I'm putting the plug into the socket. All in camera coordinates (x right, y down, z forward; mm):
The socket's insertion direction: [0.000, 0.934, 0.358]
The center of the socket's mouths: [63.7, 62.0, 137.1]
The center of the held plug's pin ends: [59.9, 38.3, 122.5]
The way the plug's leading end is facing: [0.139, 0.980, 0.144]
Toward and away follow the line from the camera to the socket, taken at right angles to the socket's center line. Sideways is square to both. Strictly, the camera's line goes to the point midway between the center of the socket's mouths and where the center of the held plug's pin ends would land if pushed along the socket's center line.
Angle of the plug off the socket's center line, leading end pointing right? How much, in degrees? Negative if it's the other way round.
13
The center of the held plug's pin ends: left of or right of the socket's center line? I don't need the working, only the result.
left
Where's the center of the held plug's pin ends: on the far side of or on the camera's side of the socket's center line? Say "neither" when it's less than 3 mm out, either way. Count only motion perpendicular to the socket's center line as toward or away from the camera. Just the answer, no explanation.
camera's side
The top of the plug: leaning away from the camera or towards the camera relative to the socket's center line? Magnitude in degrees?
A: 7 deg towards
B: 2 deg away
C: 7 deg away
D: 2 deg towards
C
